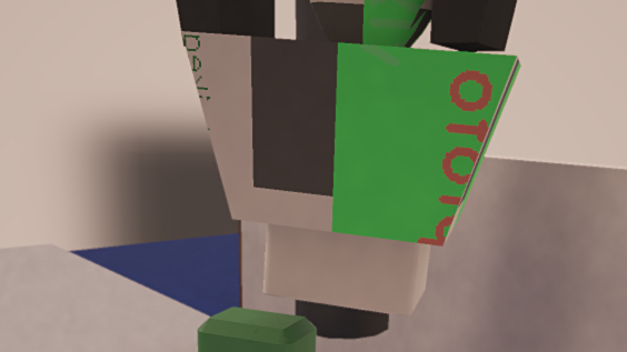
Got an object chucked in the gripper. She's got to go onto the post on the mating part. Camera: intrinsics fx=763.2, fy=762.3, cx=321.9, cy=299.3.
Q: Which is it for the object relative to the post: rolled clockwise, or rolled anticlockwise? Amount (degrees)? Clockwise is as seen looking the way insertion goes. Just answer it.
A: 9° anticlockwise
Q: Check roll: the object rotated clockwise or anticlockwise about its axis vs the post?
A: anticlockwise
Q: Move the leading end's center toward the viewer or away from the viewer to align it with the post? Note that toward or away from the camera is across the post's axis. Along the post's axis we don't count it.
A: away
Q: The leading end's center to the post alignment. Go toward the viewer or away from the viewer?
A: away
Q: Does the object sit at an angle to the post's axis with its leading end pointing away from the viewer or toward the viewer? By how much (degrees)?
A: 2° away
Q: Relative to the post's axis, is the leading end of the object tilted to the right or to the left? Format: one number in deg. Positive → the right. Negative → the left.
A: -4
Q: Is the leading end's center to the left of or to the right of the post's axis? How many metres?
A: 0.014 m right
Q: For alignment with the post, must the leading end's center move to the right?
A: no
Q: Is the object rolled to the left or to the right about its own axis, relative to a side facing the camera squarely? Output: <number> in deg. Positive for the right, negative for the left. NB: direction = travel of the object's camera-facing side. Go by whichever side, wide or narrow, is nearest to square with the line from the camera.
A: -12
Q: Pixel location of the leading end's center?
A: [346, 291]
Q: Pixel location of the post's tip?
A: [257, 317]
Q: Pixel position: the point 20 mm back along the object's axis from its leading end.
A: [358, 162]
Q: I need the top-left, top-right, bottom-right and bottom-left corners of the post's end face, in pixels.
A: [208, 318], [233, 306], [305, 316], [283, 329]
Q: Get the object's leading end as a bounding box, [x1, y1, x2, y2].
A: [260, 270, 425, 317]
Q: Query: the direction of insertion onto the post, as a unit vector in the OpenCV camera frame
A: [-0.02, 0.97, 0.25]
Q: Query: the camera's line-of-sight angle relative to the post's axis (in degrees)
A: 74
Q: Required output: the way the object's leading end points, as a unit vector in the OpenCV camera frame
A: [-0.08, 0.96, 0.28]
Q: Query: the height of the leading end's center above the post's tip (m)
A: 0.005
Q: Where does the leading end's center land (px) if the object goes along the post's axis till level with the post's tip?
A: [346, 321]
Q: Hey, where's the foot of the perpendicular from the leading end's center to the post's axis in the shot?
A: [256, 288]
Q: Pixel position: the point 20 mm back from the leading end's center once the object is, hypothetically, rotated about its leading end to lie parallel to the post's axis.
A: [350, 162]
